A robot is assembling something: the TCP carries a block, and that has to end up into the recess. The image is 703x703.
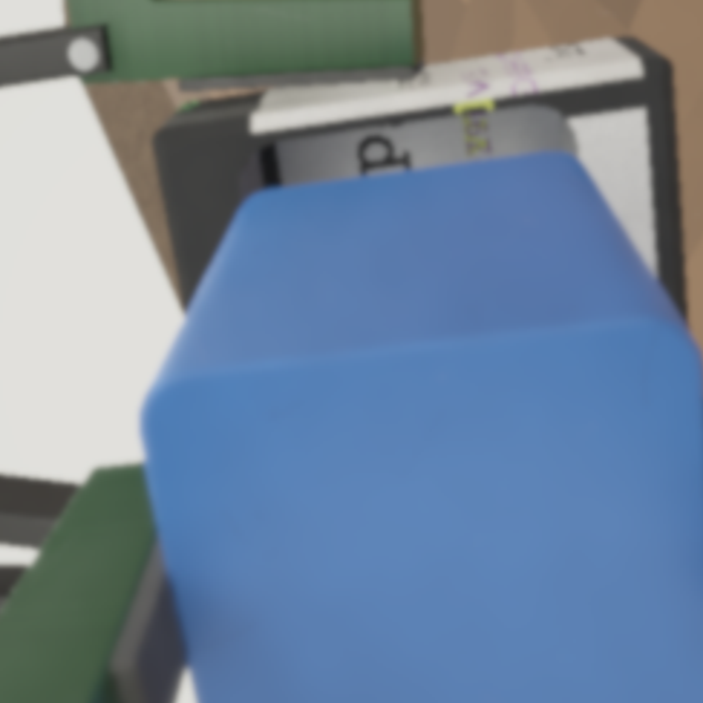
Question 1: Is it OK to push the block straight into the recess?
Yes. It's lined up and straight, so guide it straight in.
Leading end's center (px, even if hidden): (427, 337)
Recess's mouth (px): (421, 287)
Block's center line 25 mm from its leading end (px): (431, 415)
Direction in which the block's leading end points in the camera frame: [0.09, -0.34, 0.94]
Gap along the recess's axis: 21 mm
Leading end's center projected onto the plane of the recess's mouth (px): (425, 288)
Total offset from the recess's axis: 1 mm
